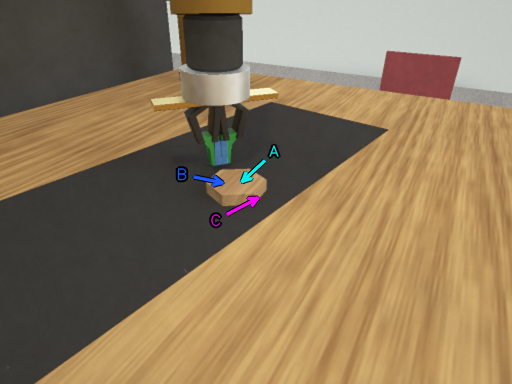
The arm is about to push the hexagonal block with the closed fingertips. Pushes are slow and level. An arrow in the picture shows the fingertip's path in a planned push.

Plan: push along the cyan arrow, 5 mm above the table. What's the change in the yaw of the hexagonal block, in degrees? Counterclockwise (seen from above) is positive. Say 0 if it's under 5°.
0
